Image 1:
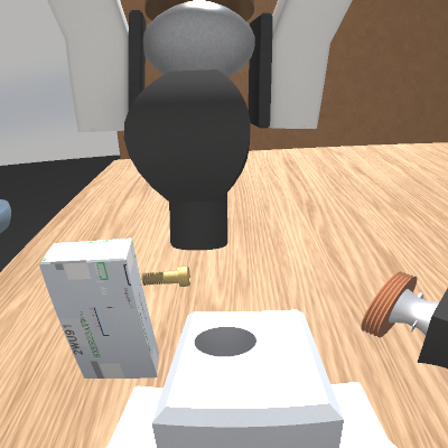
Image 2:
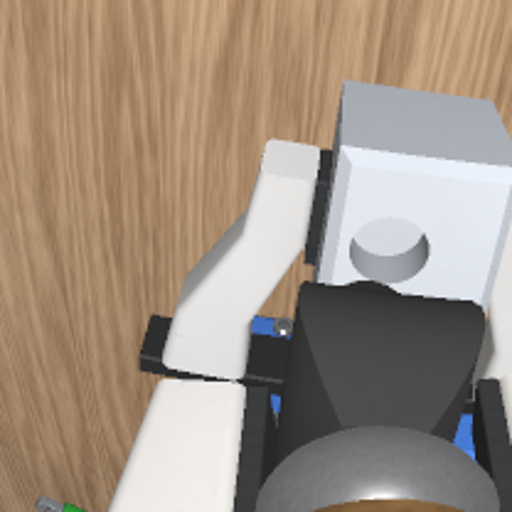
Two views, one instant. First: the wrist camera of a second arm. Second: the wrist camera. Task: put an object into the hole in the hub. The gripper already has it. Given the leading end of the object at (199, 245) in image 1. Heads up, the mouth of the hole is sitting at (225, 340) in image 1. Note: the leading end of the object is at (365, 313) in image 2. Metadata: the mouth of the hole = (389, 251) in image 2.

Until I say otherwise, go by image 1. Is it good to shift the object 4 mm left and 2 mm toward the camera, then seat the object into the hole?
Not yet. That move goes the wrong way. Tilt the object's tail end 4° toward the camera, pivoting on its tip. Move the object 4 mm right and 2 mm toward the camera. Then push it straight in.
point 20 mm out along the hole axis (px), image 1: (221, 238)
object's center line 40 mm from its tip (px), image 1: (198, 27)
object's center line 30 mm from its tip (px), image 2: (375, 475)
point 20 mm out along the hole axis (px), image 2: (396, 332)
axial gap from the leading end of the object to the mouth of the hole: 19 mm
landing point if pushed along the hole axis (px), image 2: (363, 239)
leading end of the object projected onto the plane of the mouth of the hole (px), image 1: (204, 337)
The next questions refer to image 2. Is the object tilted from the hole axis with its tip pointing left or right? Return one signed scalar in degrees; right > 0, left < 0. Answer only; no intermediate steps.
-1
